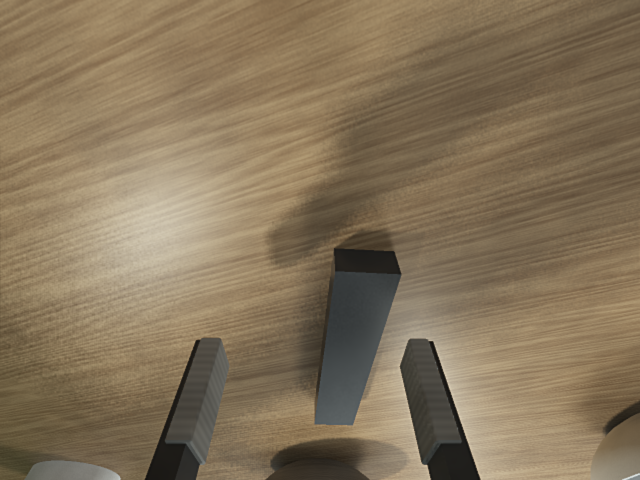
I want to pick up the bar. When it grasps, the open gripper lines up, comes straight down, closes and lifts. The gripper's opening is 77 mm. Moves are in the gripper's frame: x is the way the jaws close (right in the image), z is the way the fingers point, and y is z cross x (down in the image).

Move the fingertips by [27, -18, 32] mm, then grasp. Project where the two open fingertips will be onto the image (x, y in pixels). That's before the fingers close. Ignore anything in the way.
[292, 272] and [451, 273]

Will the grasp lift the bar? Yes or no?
Yes
